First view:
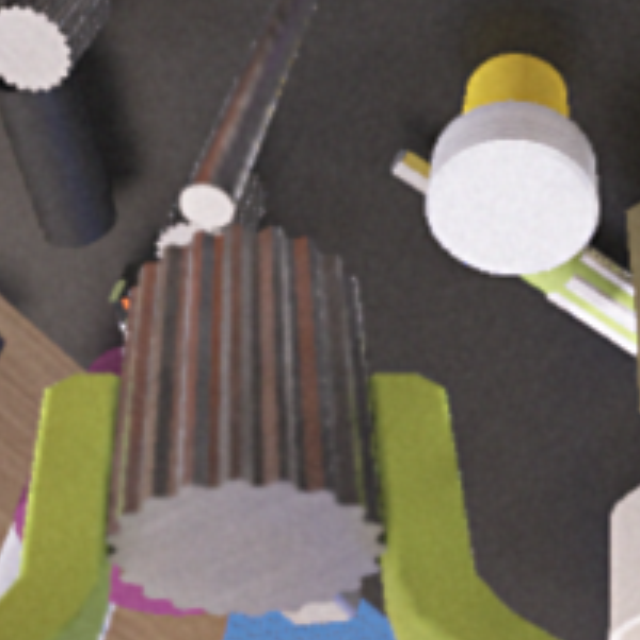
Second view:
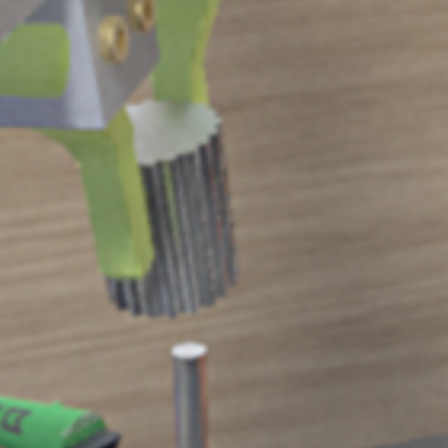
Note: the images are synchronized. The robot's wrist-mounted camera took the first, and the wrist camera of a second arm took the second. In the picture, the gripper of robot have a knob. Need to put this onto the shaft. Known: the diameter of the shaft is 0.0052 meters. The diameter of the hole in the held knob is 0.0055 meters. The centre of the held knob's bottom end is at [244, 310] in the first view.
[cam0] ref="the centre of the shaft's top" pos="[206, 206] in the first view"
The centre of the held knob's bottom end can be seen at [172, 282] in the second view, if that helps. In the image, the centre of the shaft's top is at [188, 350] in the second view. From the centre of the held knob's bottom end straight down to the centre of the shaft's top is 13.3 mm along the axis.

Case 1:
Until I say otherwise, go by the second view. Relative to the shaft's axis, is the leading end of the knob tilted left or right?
Right

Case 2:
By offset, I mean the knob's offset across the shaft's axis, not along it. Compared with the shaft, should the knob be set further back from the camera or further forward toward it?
Further back

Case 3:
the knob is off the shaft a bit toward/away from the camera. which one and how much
toward, 7 mm

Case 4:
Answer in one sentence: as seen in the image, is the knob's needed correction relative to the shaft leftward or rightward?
Its needed correction is rightward.

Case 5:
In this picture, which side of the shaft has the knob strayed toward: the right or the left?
It has strayed toward the left.

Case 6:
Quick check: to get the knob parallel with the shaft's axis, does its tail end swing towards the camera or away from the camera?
Away

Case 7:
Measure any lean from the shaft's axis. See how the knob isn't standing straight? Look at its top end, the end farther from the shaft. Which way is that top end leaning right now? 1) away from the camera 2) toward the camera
2
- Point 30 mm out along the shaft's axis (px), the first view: [105, 456]
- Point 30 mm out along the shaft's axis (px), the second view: [181, 154]
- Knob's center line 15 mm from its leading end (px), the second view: [157, 188]
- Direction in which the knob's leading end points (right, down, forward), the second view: [0.19, 0.74, 0.65]
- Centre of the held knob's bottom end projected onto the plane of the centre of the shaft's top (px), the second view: [176, 367]
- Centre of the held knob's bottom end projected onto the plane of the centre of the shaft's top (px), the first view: [277, 211]
